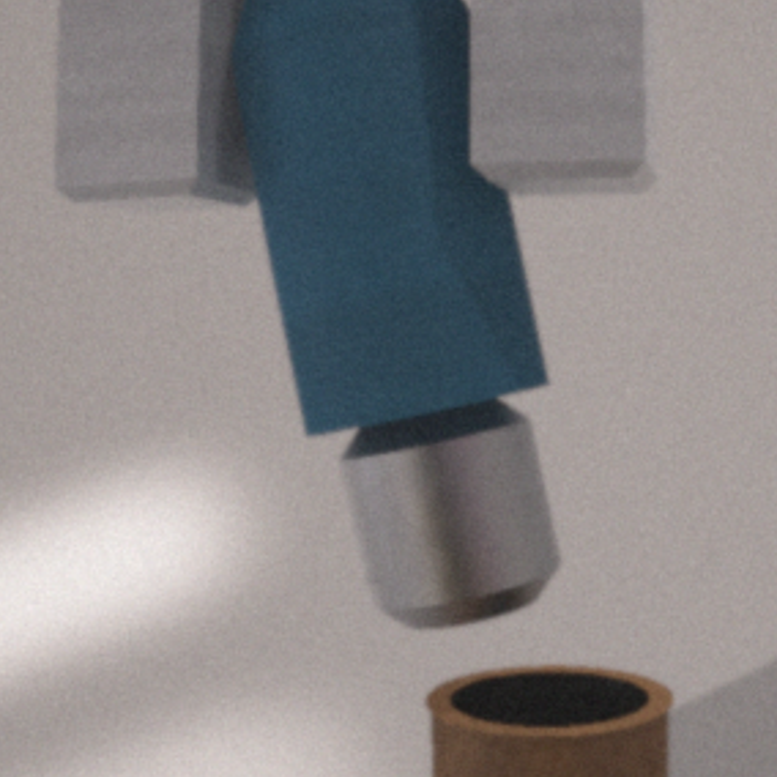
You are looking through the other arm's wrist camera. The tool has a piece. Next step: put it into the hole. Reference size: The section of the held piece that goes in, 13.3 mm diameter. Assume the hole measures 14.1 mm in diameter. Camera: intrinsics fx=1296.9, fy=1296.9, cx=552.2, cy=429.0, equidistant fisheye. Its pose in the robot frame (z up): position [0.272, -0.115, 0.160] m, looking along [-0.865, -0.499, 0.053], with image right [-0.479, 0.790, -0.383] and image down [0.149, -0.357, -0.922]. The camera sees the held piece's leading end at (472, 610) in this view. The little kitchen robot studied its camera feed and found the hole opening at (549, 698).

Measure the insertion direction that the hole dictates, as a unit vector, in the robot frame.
[0.07, -0.39, -0.92]
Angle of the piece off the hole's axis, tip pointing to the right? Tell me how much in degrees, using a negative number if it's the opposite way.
11
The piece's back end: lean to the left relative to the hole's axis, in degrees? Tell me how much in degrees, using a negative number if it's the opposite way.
11
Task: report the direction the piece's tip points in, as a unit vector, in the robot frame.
[0.00, -0.21, -0.98]
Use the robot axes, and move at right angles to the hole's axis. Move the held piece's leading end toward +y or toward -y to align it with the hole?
+y
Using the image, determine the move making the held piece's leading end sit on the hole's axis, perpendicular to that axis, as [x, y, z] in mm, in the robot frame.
[-3.4, 3.7, -1.8]
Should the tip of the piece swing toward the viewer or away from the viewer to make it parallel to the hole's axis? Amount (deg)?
away, 2°
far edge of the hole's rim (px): (546, 671)
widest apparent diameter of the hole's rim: 200 px
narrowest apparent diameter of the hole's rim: 57 px
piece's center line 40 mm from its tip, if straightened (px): (465, 23)
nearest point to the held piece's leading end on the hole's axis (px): (548, 606)
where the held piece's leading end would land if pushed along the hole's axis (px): (474, 702)
